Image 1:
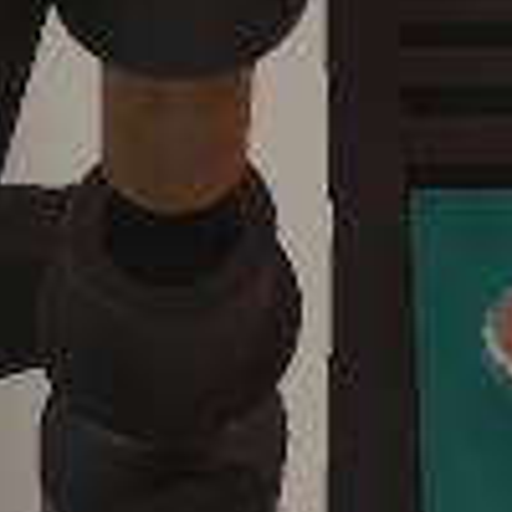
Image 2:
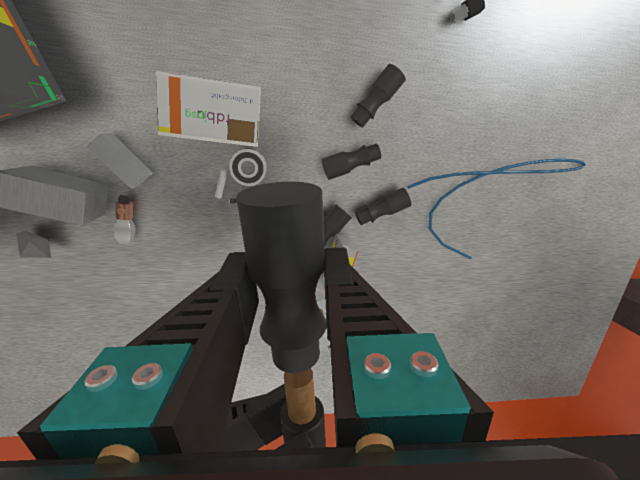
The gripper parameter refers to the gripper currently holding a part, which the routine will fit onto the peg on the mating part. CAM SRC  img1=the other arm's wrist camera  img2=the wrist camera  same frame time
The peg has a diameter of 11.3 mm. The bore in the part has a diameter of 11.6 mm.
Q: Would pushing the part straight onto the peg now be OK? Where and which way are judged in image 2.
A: Yes. It's lined up and straight, so push it straight on.
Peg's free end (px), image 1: (174, 147)
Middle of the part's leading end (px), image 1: (171, 222)
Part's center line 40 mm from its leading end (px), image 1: (163, 445)
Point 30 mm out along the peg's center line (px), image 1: (167, 340)
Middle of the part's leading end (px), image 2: (296, 354)
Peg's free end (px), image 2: (298, 375)
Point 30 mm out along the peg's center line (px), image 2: (291, 312)
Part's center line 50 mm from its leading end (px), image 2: (283, 230)
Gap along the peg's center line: 10.6 mm
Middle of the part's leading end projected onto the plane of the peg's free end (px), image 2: (298, 375)
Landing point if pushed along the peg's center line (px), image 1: (174, 147)
